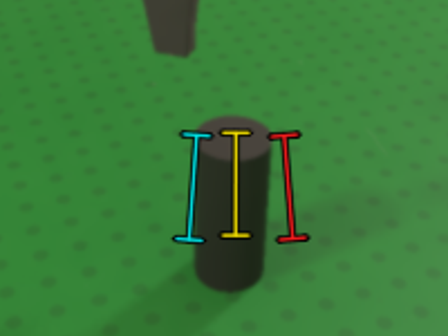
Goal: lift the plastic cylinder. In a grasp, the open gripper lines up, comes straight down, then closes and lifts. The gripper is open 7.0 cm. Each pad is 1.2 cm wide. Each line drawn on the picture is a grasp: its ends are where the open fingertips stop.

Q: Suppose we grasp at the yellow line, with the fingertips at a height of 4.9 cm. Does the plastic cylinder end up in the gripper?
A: Yes
